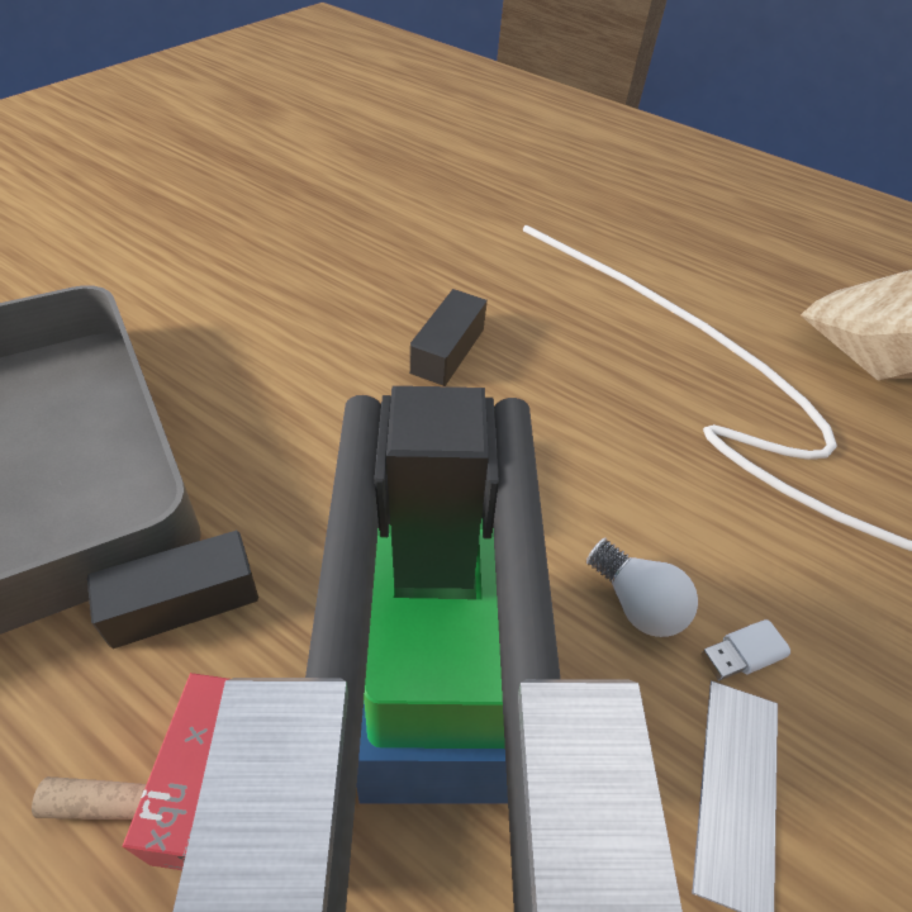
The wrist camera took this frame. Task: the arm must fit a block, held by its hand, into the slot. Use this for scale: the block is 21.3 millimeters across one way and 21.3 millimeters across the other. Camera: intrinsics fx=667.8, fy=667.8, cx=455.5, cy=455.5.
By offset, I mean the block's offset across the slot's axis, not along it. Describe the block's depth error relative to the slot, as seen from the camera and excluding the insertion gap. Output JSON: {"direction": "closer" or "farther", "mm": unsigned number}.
{"direction": "closer", "mm": 1}
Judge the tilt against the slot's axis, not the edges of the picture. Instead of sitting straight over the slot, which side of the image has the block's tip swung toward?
Right
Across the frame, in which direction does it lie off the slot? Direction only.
left
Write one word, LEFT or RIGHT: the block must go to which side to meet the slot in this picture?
RIGHT
